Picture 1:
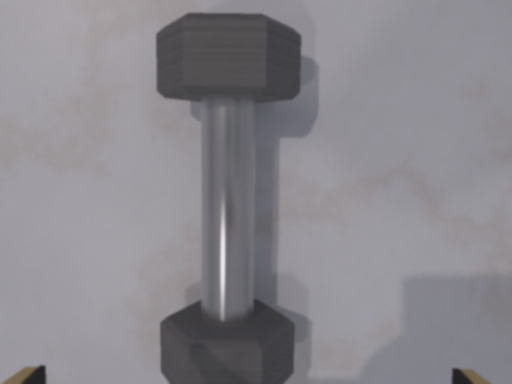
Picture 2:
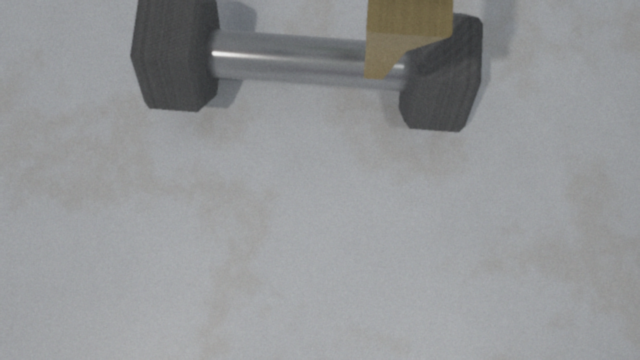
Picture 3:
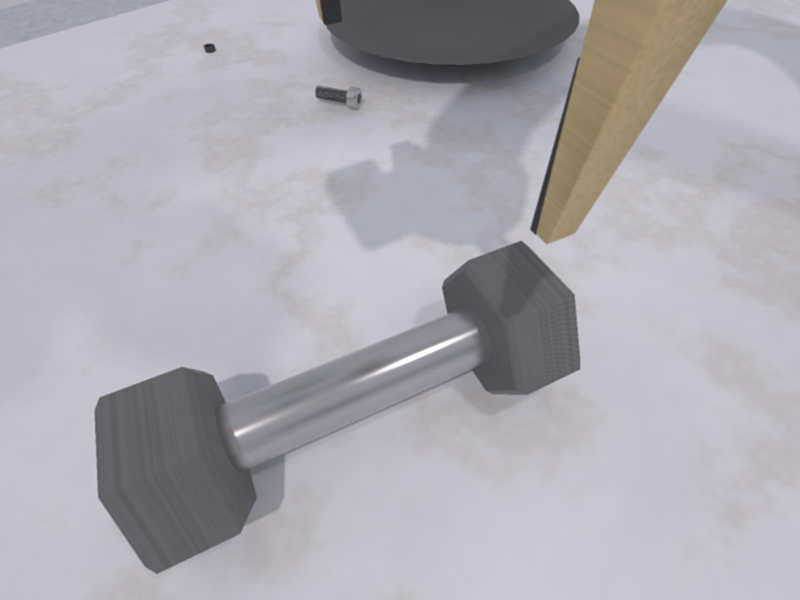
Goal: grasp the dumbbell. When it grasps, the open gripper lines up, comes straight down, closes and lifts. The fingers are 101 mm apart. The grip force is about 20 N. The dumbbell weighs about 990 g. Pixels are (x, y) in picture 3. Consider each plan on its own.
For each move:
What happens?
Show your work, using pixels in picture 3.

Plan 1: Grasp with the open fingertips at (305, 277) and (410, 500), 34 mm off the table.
Way in: clear.
The fingers overlap it by 5 mm from their tips.
They meet a corner or a slope.
That's too steep for friction to hold.
Answer: It slips out of the fingers as they lift.

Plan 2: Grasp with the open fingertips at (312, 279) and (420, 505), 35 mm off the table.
Way in: clear.
The fingers overlap it by 4 mm from their tips.
They meet a corner or a slope.
That's too steep for friction to hold.
Answer: It slips out of the fingers as they lift.

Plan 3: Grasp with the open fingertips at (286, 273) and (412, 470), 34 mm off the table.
Way in: clear.
The fingers overlap it by 6 mm from their tips.
They meet a corner or a slope.
That's too steep for friction to hold.
Answer: It slips out of the fingers as they lift.

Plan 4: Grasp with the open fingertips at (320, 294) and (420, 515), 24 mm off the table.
Way in: clear.
The fingers overlap it by 15 mm from their tips.
Width at the pads: 23 mm
Once gripped, the pads press on it head-on.
Weight: about 990 g
Center of mass: (361, 382), 1 mm horizontally from the middle of where it's gripped
The pads can hold that.
Answer: It's held firmly, and lifts cleanly.
